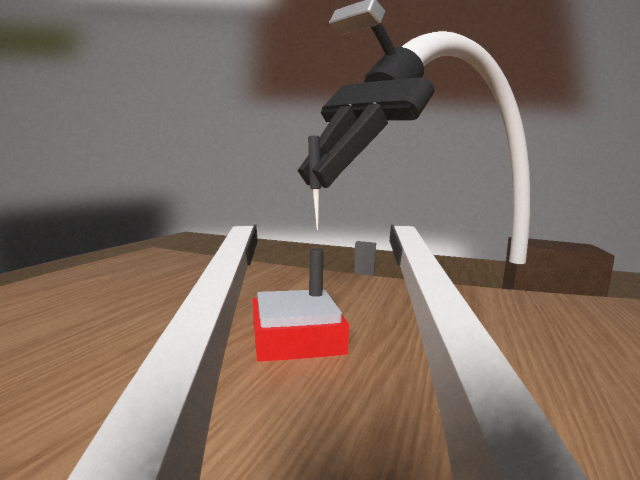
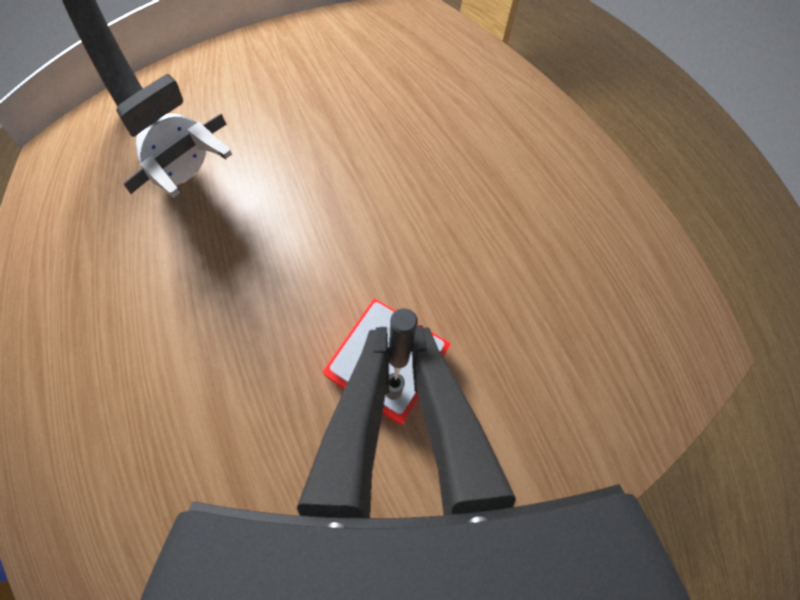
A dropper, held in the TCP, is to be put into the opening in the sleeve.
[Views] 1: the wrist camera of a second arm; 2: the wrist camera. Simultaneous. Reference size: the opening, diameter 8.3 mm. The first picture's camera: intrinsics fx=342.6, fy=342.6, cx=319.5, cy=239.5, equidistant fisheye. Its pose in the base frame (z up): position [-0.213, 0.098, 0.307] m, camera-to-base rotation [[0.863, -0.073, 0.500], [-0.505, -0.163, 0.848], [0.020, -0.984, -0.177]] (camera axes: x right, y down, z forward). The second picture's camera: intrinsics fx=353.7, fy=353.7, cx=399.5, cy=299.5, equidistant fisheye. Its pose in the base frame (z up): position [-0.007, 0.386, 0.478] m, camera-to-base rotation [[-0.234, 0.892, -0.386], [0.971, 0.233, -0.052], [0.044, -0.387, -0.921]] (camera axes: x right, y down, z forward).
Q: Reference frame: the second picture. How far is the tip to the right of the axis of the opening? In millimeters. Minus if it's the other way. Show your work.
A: Tip at (396, 378), opening at (395, 382)
Gap along the axis ≈ 19.3 mm
Pushed straight in, it lands at (395, 383)
Its miss has a component of 0.0 px right
Scale that way ≈ 1.47 px/mm
Offset = 0.0 / 1.47 = 0.0 mm
Answer: 0.0
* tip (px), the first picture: (317, 230)
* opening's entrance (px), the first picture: (316, 249)
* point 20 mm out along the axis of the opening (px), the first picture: (317, 229)
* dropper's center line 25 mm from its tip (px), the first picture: (316, 204)
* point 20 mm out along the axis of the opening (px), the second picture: (396, 377)
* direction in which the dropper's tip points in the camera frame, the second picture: [-0.05, 0.46, 0.89]
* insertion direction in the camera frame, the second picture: [-0.04, 0.39, 0.92]
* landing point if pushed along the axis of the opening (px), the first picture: (317, 249)
